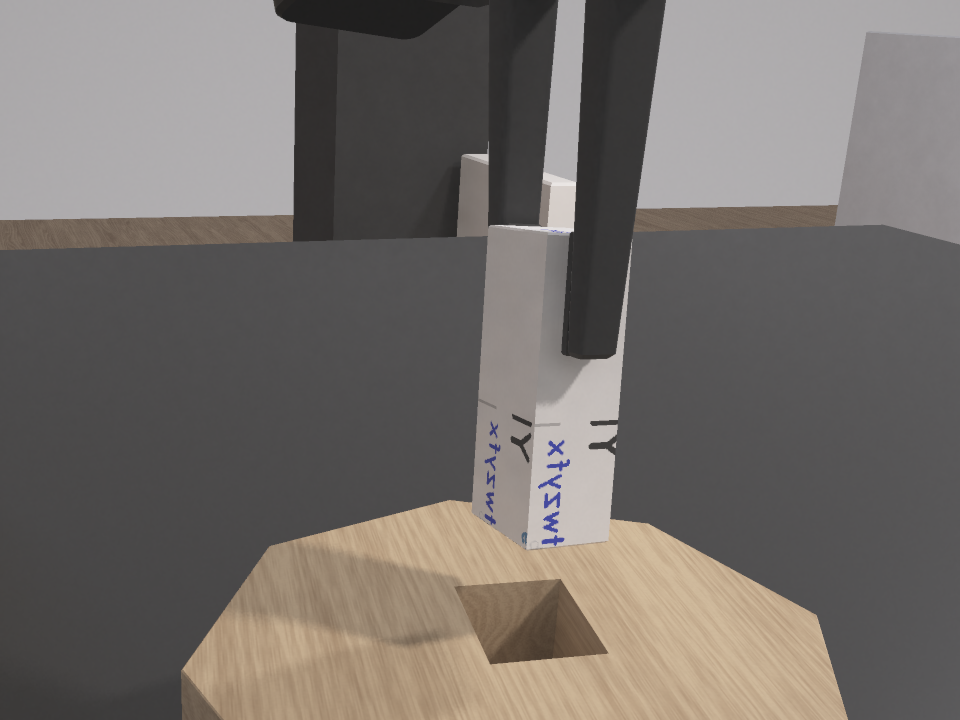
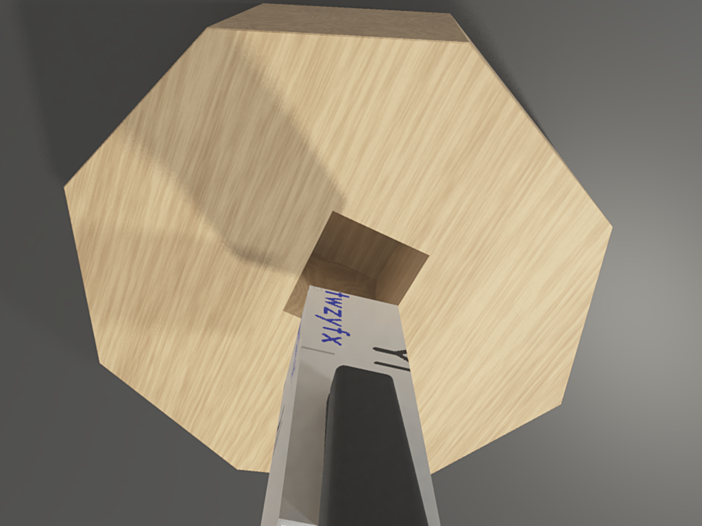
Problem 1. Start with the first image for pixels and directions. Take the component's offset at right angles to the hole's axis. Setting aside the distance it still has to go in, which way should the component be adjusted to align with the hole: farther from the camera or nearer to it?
Farther
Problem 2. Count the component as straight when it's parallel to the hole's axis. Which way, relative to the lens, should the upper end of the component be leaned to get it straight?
Toward the lens
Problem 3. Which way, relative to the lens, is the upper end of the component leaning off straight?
Away from the lens
